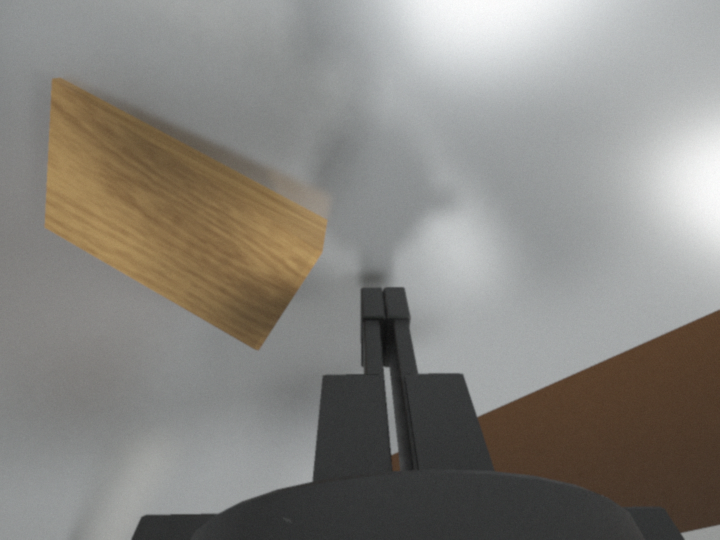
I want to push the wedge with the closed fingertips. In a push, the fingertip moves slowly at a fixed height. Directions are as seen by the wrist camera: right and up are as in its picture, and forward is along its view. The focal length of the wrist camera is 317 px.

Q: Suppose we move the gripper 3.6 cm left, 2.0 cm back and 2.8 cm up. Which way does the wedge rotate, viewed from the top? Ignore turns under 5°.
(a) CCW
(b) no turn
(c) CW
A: a

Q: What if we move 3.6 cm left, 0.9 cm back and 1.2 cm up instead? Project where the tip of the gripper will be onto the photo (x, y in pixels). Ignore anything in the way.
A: [278, 280]

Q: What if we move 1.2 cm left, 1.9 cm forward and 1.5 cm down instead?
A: [351, 340]

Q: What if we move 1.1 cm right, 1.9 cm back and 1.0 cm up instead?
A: [419, 289]
